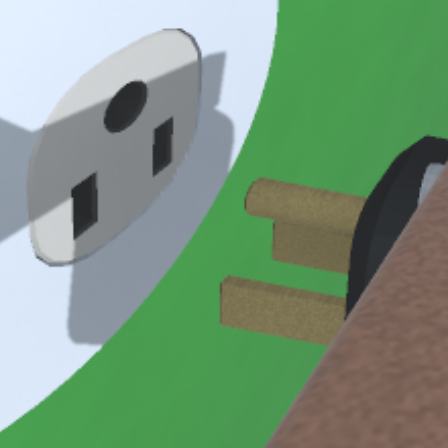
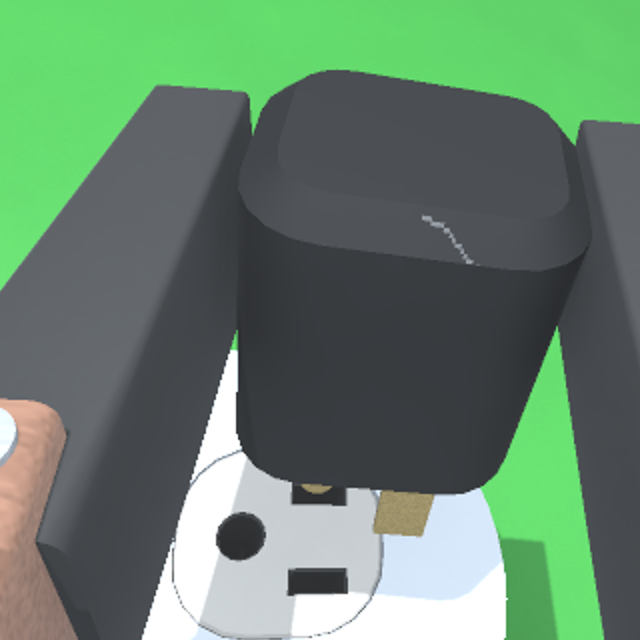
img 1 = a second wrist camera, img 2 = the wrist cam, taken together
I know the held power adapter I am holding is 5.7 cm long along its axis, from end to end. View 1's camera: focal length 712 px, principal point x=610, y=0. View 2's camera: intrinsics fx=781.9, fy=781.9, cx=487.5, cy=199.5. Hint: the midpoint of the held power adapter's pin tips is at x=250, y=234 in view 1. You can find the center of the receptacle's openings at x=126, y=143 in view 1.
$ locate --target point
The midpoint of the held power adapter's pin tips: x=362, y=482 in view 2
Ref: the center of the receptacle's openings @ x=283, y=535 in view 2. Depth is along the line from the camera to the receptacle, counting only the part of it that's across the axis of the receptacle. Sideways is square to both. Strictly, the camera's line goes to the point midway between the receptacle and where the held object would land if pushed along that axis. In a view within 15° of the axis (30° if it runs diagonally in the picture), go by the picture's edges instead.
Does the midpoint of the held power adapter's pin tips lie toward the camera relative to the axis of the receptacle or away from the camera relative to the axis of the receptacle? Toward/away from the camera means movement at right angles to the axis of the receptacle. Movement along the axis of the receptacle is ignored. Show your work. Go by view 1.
View 1: tip at x=250, y=234, receptacle at x=126, y=143
View 2: tip at x=362, y=482, receptacle at x=283, y=535
Let g be the gap along the axis, d the offset away from view 1's camera, and s the offset downward in view 1
s ≈ 4.9 mm
In view 1 it looks 18.1 mm out along the axis: 0.86 g + 0.5 d - 0.01 s = 18.1
In view 2 it looks 9.2 mm out along the axis: 0.39 g + 0.8 d - 0.46 s = 9.2
Solving: g = 17.8 mm, d = 5.6 mm
Final answer: away
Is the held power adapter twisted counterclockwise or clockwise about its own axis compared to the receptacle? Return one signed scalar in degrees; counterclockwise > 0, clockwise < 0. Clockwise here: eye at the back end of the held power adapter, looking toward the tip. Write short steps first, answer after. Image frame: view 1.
Across its tip, its midline runs from x=248, y=285 to x=252, y=179
Matched to the receptacle, that would run from x=253, y=280 to x=248, y=184
So it's rolled about 8° clockwise
Final answer: -8
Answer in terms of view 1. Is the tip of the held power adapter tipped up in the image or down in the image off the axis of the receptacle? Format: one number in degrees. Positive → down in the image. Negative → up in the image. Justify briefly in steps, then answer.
Tip at x=250, y=234
10 mm back along its center line: x=326, y=248
If it were straight, that would be at x=321, y=260
The difference has a component of 12.9 px up in the image
At about 8.55 px/mm, that's 12.9 / 8.55 = 1.5 mm
Its back end leans asin(1.5 / 10) = 9° that way, so its tip points down in the image
Final answer: +9
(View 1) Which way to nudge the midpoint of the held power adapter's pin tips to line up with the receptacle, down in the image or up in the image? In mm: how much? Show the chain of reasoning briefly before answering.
Tip at x=250, y=234, receptacle at x=126, y=143
Gap along the axis ≈ 17.7 mm
Pushed straight in, it lands at x=126, y=187
Its miss has a component of 42.2 px down in the image
Scale that way ≈ 8.69 px/mm
Offset = 42.2 / 8.69 = 4.9 mm
Final answer: up, 4.9 mm
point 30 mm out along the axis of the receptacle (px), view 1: x=345, y=224
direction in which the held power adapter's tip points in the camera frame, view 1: [-0.98, -0.19, 0.00]
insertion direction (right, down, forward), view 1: [-0.94, -0.33, 0.04]
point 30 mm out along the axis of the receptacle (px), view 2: x=323, y=435
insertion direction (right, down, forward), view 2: [-0.33, 0.68, 0.65]
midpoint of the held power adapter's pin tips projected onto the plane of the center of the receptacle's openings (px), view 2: x=335, y=535
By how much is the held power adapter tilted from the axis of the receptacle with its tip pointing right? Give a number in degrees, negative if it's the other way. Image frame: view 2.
+8
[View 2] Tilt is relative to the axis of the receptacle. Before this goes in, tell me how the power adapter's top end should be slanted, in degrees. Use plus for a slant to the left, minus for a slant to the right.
-8°
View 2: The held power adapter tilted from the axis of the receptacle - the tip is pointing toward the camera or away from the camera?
toward
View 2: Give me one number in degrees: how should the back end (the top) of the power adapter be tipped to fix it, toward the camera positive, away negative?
+2°
